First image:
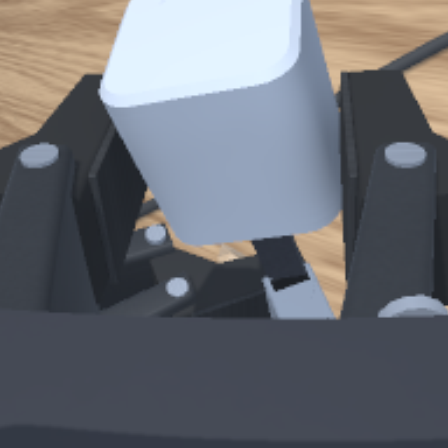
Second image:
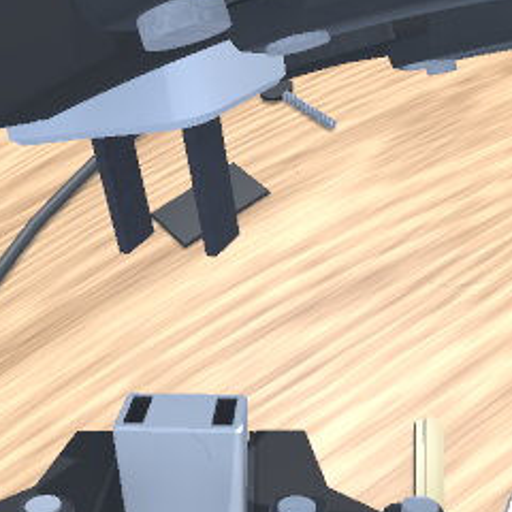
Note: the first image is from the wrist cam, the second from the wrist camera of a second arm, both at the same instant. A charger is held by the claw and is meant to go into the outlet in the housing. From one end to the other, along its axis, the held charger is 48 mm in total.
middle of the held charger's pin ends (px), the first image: [288, 244]
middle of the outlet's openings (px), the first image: [301, 304]
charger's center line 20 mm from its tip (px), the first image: [257, 166]
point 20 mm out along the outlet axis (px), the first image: [293, 251]
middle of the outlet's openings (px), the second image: [181, 410]
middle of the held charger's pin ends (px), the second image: [179, 245]
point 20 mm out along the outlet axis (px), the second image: [171, 278]
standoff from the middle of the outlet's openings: 24.9 mm
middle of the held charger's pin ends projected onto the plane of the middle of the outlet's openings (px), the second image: [189, 413]
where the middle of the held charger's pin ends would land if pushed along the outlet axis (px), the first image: [299, 312]
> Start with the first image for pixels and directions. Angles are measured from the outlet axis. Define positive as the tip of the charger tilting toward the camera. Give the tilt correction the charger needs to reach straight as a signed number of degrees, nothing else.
-5
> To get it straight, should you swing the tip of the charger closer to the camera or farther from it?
farther
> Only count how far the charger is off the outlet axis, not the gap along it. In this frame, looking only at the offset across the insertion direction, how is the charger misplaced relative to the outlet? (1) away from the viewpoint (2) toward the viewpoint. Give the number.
2
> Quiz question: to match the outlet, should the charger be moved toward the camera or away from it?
Away from it
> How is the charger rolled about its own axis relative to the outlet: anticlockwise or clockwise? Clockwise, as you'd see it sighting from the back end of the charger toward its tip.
clockwise
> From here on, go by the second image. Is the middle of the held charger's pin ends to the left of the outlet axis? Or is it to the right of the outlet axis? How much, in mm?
1.2 mm right
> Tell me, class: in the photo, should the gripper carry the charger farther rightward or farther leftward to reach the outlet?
It should carry it farther leftward.
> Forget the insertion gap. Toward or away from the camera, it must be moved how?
Away from the camera
